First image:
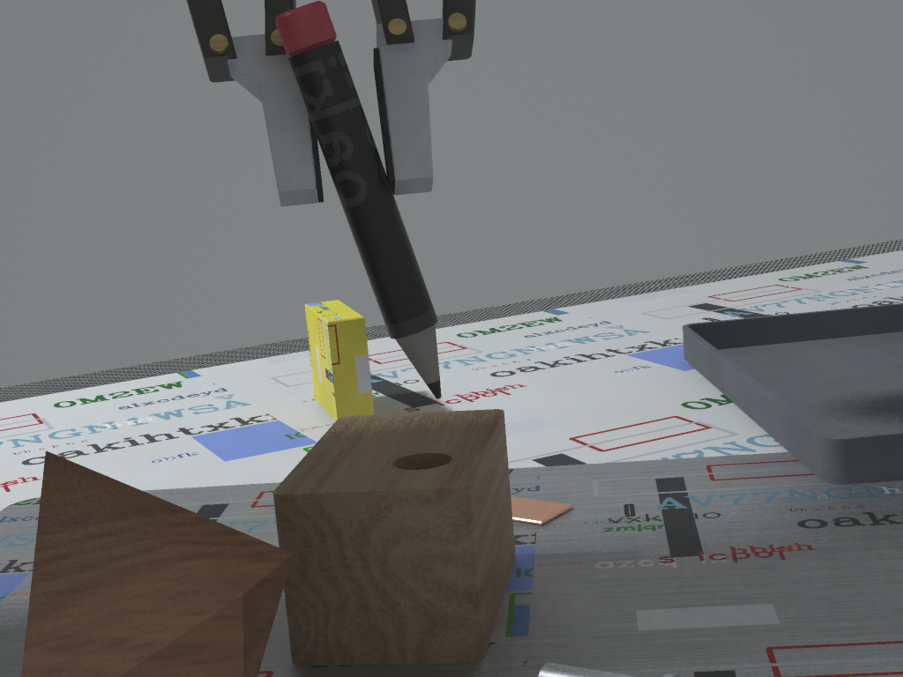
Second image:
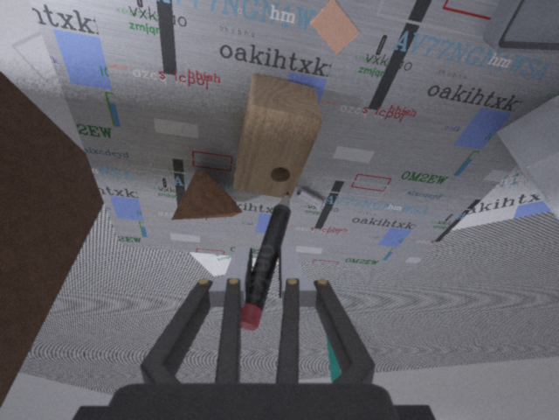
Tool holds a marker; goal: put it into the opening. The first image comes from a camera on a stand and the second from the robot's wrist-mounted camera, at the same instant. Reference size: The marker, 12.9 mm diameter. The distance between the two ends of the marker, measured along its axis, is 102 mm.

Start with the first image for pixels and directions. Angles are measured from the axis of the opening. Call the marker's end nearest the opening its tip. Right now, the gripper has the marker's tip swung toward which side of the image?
Right
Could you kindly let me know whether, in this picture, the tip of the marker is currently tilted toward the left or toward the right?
The tip is tilted toward the right.
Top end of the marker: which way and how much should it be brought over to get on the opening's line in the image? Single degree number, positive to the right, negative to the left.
14°
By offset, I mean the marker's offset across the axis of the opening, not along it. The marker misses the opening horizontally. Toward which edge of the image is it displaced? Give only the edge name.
right
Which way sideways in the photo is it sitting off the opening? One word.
right
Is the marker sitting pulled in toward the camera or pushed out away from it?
Pulled in toward the camera, 2.0 mm.
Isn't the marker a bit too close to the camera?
Yes
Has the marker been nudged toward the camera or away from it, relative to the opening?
Toward it
